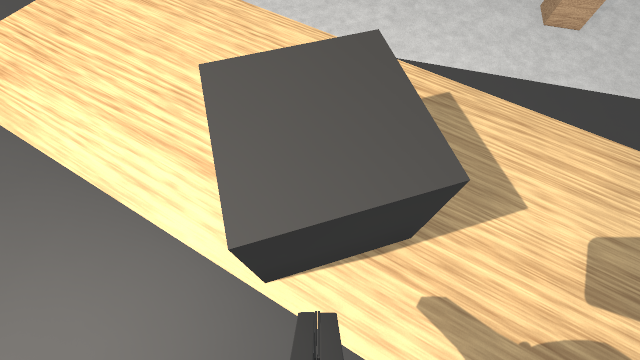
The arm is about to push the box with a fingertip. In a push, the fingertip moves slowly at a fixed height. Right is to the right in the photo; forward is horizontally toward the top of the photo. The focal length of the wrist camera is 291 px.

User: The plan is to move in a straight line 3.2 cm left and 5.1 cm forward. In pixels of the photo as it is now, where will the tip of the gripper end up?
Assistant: (246, 191)

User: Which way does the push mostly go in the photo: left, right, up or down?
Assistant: up

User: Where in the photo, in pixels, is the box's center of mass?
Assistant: (318, 162)

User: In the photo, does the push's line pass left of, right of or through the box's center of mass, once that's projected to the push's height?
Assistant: Left of it

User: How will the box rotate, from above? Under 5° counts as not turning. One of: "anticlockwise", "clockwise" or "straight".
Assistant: clockwise

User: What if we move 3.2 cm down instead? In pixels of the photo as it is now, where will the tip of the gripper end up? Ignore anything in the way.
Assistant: (317, 320)

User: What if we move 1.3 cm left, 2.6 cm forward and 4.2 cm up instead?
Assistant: (271, 208)

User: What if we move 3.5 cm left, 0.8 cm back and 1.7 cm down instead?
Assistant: (231, 340)

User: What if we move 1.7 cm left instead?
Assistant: (269, 318)
